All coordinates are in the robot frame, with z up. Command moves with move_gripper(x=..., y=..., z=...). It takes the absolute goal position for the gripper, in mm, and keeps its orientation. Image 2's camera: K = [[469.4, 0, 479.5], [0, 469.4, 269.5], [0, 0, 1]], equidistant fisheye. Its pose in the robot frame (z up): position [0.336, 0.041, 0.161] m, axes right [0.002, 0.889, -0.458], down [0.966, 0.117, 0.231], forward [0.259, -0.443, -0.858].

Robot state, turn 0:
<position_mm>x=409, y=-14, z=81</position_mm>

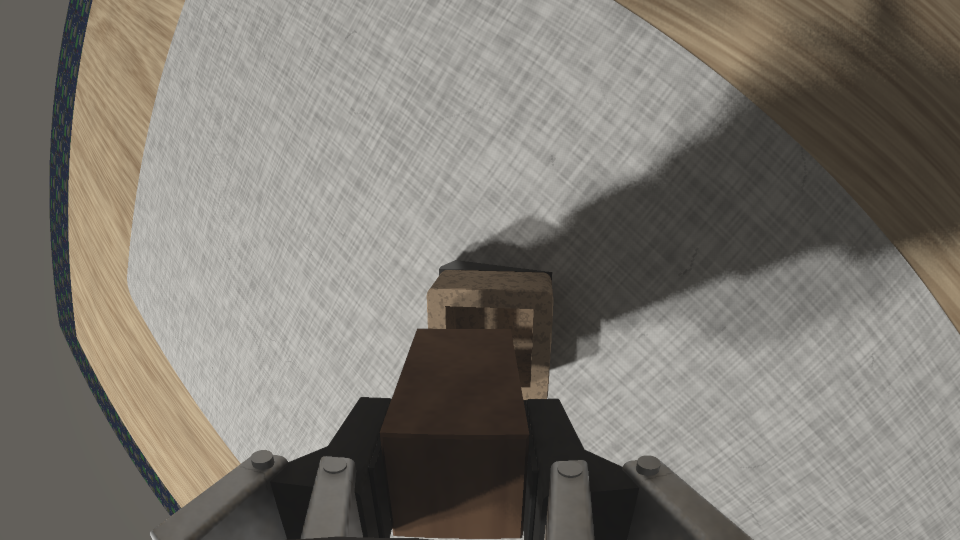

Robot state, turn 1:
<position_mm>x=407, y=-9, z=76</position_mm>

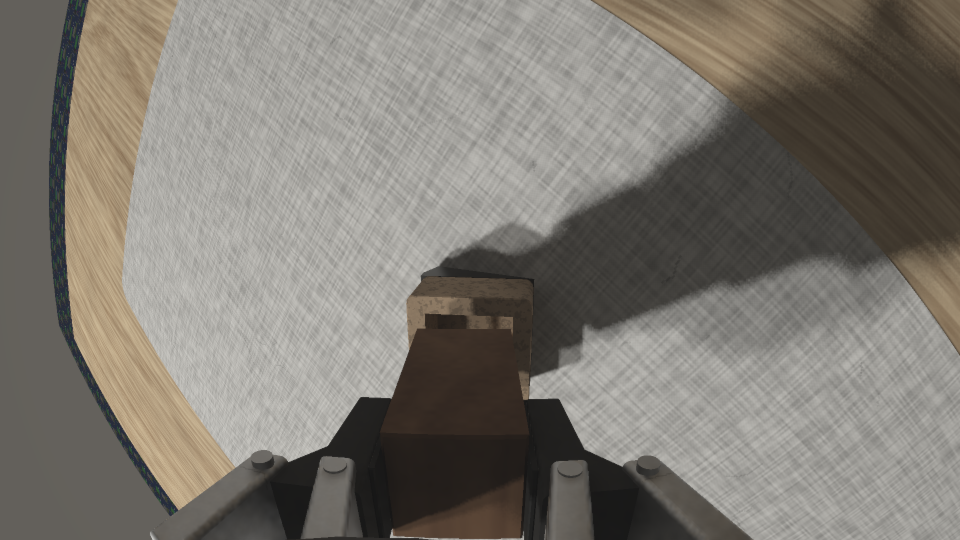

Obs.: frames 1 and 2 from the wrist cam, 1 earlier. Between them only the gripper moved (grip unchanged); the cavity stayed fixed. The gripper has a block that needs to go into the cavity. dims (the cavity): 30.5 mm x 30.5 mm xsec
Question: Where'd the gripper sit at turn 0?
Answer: x=409, y=-14, z=81
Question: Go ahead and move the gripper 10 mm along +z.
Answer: move_gripper(x=407, y=-9, z=86)
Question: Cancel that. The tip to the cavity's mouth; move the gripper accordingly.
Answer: move_gripper(x=407, y=-13, z=65)
